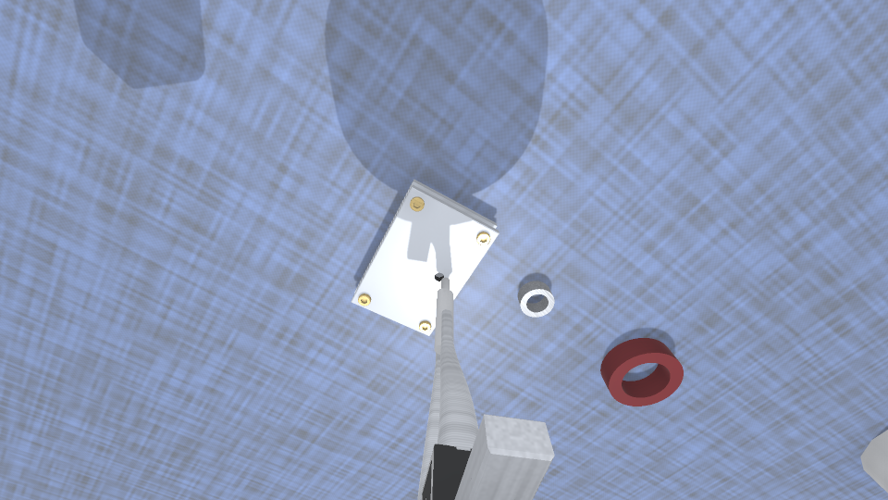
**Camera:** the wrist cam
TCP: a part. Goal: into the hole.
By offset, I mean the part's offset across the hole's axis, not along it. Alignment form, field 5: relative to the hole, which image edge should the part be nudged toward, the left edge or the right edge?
Left edge
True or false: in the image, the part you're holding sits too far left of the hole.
False
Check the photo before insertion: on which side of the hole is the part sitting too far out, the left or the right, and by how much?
The right, 3.1 mm
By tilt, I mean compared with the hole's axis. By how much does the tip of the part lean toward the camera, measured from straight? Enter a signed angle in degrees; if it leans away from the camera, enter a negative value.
11°
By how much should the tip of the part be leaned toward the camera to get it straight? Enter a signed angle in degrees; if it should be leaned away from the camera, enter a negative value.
-11°
